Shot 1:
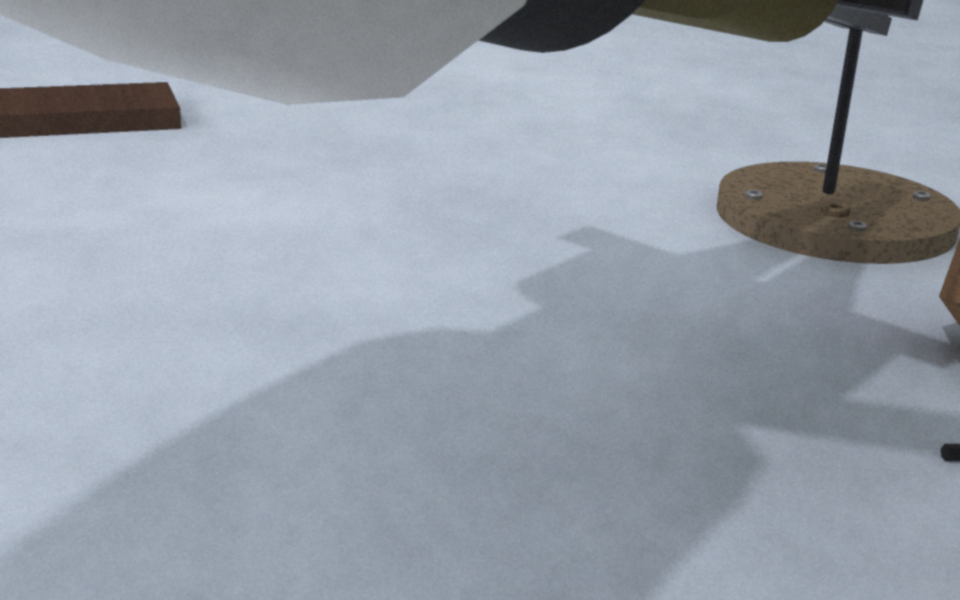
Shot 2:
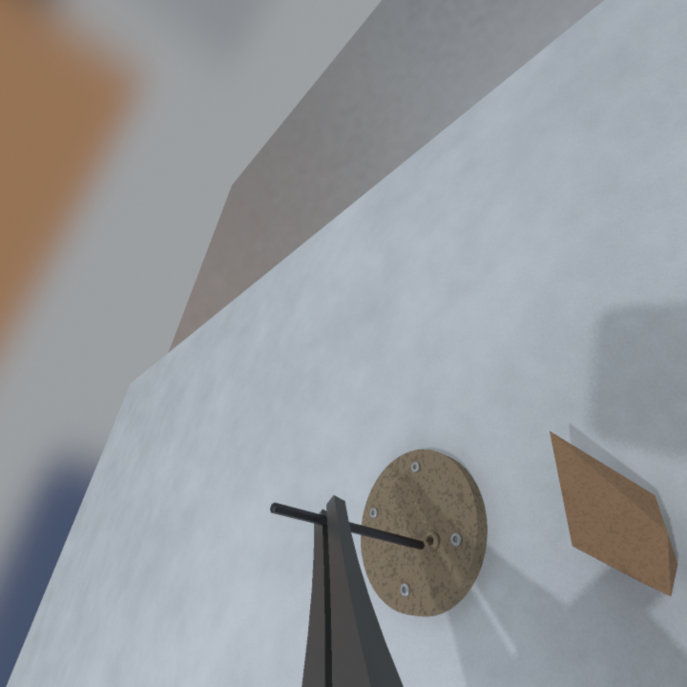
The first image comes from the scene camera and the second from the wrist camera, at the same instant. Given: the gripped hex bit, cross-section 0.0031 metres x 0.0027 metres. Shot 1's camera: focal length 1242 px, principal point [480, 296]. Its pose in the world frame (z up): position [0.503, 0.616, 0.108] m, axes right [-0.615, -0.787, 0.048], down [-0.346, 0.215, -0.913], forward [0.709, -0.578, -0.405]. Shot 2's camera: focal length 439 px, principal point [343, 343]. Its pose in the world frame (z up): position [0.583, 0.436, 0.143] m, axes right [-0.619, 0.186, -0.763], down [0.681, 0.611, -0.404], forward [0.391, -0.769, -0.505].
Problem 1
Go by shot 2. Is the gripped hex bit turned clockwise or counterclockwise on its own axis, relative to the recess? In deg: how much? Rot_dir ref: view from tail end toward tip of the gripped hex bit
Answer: Can't tell exactly from this view: somewhere between 7° clockwise and 29° counterclockwise. I'd look again from closer, or from another side.
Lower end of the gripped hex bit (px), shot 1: [828, 192]
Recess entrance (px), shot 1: [836, 206]
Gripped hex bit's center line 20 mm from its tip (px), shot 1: [841, 114]
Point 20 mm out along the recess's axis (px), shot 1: [849, 128]
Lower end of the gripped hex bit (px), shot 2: [422, 545]
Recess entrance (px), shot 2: [429, 540]
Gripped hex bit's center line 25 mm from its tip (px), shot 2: [371, 532]
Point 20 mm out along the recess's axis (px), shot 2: [391, 530]
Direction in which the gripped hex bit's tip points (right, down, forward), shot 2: [0.76, 0.40, 0.50]
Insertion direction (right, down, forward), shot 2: [0.76, 0.40, 0.50]
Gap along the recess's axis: 3.2 mm
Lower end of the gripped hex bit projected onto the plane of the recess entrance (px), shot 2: [427, 547]
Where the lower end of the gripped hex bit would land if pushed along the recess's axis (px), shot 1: [826, 205]
